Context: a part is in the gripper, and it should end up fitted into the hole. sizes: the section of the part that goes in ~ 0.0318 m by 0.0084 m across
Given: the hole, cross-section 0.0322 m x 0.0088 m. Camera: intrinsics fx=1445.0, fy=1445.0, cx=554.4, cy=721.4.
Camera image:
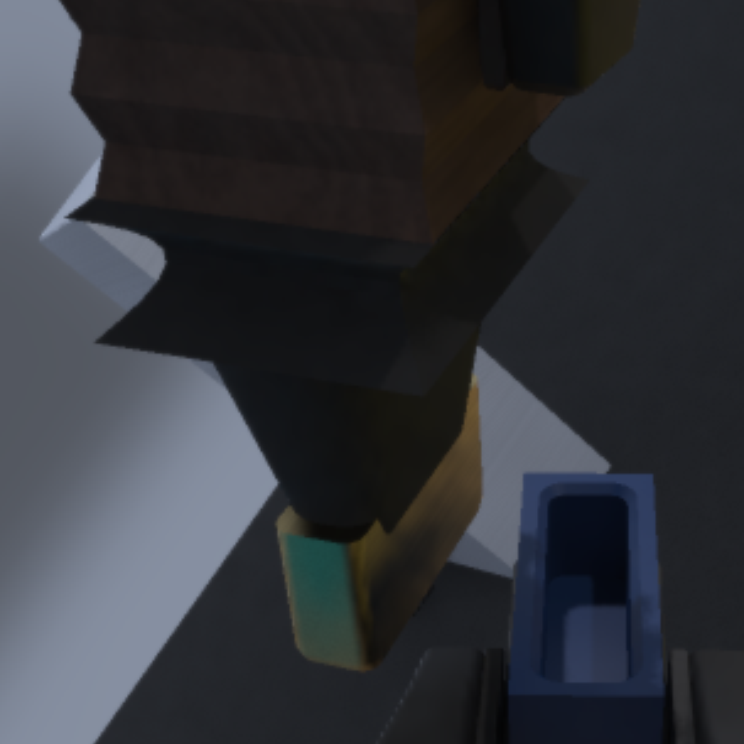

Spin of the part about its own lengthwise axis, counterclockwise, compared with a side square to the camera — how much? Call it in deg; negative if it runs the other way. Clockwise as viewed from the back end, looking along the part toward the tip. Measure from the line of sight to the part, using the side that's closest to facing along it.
-26
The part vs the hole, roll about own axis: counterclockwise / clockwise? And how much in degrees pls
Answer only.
Clockwise, 17°
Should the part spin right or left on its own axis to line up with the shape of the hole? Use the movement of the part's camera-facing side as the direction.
Right
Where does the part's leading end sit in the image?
(396, 575)
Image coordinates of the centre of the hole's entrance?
(587, 573)
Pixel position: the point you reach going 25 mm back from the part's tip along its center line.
(374, 351)
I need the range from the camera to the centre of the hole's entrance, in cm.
14.9 cm
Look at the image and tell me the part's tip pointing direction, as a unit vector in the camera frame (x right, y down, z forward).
[0.01, 0.74, 0.67]
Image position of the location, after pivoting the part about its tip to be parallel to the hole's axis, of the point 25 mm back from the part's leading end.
(374, 351)
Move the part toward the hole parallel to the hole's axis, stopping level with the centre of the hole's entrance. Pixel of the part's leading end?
(397, 580)
